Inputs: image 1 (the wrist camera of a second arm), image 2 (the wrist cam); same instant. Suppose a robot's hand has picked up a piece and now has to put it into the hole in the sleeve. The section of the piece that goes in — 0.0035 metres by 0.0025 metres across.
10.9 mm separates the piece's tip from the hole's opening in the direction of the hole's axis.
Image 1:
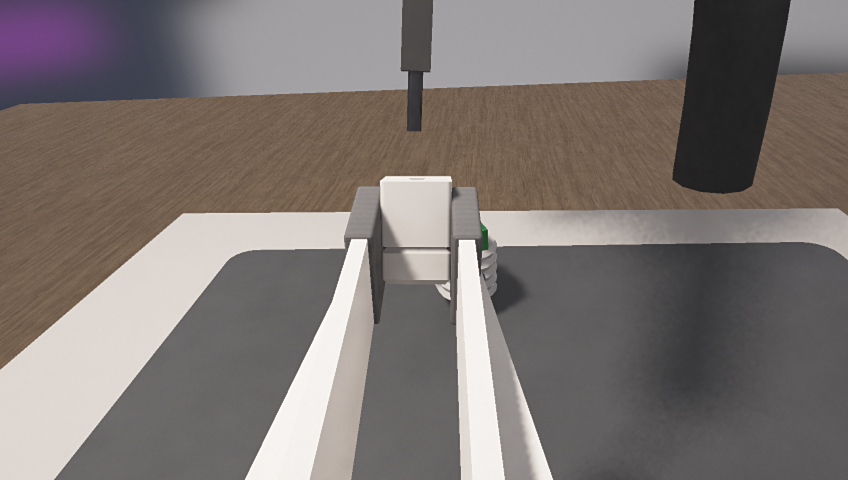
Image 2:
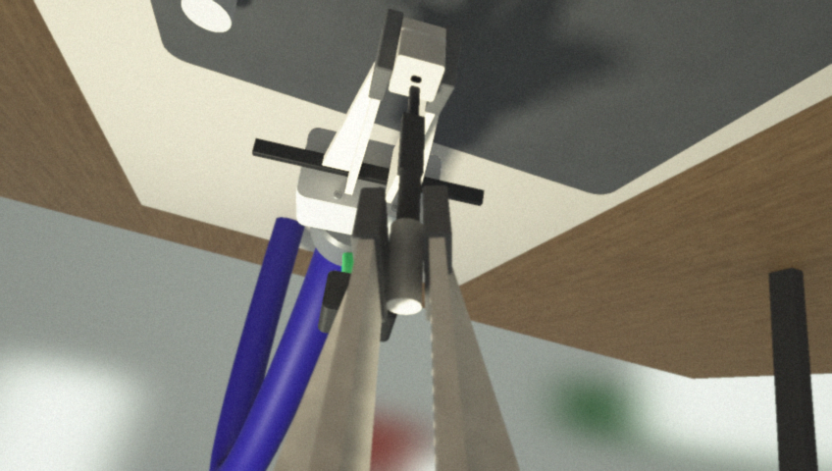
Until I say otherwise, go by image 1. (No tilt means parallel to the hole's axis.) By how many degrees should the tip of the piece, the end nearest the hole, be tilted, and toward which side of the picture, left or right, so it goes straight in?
2° to the right

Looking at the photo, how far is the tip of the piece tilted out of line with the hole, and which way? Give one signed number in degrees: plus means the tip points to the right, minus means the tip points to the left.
-2°

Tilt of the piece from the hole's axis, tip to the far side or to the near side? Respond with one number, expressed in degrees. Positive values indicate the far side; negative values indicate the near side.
1

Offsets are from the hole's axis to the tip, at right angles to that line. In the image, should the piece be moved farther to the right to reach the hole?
Yes

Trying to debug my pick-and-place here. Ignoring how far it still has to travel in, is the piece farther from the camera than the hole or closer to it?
Farther

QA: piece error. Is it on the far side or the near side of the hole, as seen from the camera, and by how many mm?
Far side, 4.3 mm
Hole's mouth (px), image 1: (417, 178)
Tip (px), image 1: (413, 131)
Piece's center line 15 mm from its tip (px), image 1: (415, 65)
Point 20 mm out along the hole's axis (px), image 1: (417, 90)
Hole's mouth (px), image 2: (416, 79)
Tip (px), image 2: (414, 88)
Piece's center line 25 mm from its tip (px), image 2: (411, 144)
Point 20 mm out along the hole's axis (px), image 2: (412, 118)
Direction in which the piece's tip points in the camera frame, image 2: [0.03, -0.81, 0.58]
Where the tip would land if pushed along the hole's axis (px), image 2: (416, 68)
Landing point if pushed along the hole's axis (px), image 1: (414, 177)
